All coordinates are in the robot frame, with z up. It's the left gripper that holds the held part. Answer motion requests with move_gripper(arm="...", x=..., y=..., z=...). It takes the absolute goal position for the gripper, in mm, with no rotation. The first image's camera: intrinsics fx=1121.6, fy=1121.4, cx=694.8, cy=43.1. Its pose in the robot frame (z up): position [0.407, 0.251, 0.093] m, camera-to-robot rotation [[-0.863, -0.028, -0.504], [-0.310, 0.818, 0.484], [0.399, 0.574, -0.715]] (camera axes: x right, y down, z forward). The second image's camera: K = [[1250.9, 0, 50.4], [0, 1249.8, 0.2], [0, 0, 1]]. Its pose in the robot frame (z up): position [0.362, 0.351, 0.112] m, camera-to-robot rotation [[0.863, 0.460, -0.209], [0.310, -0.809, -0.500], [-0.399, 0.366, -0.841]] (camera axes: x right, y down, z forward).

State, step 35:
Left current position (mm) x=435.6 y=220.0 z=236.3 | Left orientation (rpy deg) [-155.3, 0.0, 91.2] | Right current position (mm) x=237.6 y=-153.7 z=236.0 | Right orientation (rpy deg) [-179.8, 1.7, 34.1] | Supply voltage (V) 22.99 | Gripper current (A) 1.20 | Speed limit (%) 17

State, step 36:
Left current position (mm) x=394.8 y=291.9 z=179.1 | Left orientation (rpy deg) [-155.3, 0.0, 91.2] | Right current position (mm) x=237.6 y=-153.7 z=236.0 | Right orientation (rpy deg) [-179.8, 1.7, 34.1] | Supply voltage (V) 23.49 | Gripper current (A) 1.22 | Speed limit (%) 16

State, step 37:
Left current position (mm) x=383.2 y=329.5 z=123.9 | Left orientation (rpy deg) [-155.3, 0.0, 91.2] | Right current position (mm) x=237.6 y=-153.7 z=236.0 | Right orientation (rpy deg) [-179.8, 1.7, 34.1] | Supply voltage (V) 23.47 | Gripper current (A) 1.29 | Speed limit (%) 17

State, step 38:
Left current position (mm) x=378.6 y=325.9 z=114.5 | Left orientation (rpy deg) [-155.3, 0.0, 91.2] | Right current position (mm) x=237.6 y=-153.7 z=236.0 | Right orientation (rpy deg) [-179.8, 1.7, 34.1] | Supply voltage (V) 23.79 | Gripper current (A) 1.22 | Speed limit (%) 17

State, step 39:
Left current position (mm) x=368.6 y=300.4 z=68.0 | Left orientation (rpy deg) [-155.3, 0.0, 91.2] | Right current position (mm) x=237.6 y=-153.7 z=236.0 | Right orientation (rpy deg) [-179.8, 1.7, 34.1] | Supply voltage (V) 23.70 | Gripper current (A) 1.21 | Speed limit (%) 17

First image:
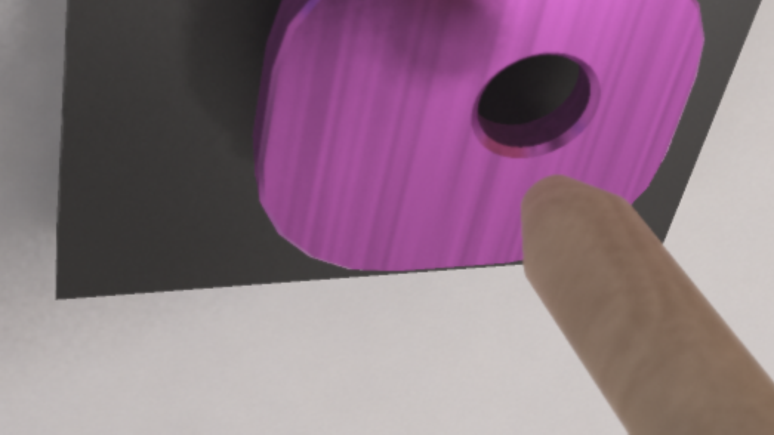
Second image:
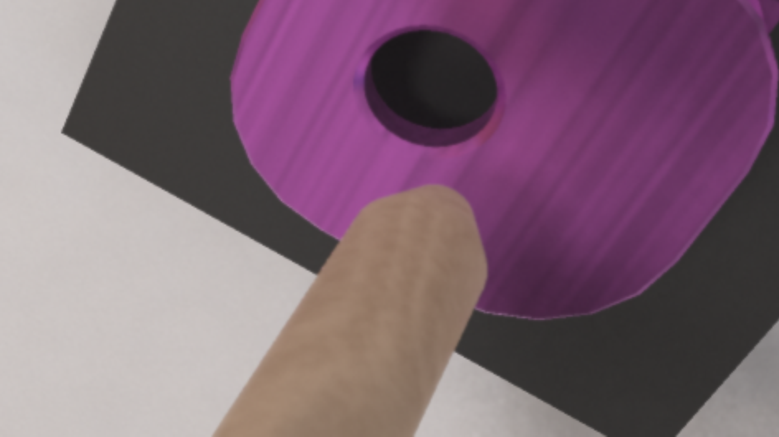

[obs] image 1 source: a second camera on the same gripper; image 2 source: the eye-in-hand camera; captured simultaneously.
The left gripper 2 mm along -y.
move_gripper(arm="left", x=368.6, y=298.4, z=68.0)
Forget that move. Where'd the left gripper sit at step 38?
x=378.6 y=325.9 z=114.5
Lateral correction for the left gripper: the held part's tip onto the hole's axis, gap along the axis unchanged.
move_gripper(arm="left", x=365.0, y=301.7, z=68.0)
